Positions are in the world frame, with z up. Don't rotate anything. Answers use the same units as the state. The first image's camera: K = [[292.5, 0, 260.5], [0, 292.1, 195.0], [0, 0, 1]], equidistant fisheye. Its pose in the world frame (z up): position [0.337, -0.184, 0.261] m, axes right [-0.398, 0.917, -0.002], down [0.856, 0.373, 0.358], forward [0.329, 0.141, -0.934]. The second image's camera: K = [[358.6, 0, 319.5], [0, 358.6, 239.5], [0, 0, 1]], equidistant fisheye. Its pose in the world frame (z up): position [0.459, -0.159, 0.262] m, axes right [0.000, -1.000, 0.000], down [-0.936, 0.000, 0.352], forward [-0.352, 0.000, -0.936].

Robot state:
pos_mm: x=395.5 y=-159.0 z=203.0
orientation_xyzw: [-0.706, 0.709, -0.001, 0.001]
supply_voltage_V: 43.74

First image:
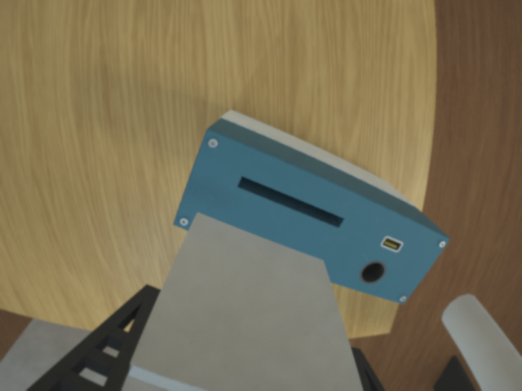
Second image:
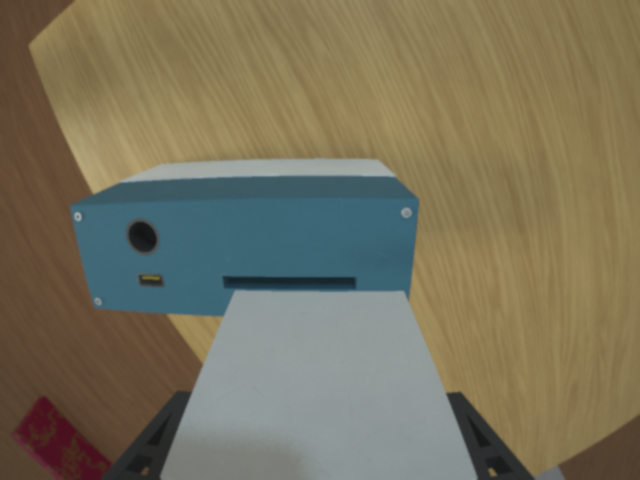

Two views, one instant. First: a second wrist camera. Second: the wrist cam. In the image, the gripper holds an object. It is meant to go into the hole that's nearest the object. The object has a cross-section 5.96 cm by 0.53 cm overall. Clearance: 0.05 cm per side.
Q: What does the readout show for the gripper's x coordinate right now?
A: 395.5 mm

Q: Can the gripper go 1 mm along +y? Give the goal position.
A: x=395.5 y=-158.0 z=203.0

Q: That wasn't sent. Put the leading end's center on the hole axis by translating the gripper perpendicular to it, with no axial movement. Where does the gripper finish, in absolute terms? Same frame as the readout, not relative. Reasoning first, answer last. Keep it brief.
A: Now at x=395.5 y=-159.0 z=203.0
Move by x=-11.1 y=13.6 z=0.0
x: 395.5 - 11.1 = 384.4
y: -159.0 + 13.6 = -145.4
z: 203.0 + 0.0 = 203.0
Answer: x=384.4 y=-145.4 z=203.0
